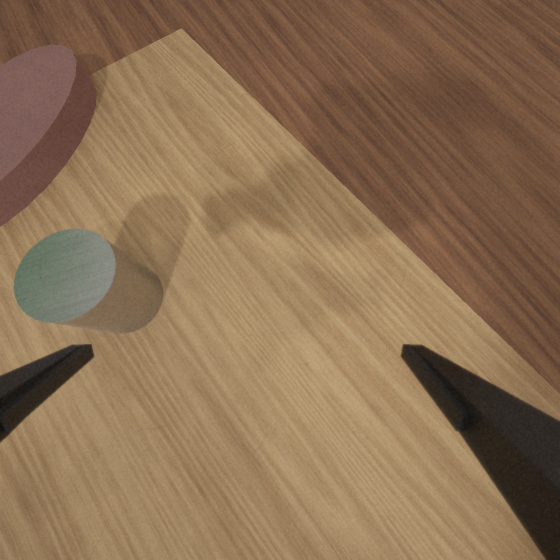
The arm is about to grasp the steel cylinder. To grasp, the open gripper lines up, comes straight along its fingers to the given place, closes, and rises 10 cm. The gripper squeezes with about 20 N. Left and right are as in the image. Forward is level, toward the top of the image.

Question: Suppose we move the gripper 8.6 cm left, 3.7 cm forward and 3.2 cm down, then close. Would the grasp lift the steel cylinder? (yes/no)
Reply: yes

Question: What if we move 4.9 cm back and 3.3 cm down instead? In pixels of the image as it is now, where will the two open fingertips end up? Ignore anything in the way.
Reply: [126, 483] and [379, 483]

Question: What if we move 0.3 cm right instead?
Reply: [103, 349] and [410, 349]

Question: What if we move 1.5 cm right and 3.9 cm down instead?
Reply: [184, 352] and [396, 352]

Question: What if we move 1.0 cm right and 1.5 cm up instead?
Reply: [94, 348] and [464, 348]

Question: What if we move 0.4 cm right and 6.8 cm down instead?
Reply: [182, 353] and [354, 353]

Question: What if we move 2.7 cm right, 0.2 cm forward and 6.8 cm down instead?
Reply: [223, 349] and [393, 349]
